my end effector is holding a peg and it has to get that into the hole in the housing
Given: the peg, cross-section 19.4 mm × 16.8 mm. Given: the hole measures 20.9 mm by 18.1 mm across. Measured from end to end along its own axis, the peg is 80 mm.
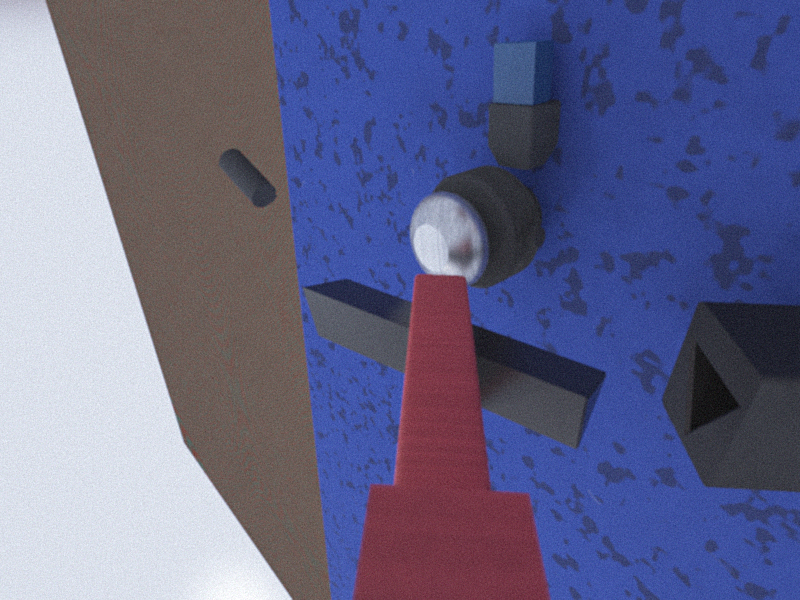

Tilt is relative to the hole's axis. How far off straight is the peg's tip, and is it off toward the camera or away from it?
24°, toward the camera
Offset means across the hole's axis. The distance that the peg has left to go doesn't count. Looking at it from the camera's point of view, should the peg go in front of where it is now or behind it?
front
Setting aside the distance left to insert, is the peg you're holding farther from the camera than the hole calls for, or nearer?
Farther
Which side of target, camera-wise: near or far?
Far.
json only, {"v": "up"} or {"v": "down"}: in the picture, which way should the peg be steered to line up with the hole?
{"v": "up"}
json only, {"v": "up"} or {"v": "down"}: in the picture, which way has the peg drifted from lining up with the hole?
{"v": "down"}
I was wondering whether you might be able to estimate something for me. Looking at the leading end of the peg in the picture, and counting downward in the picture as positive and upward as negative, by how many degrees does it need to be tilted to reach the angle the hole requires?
-19°
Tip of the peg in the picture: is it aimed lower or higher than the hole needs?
lower
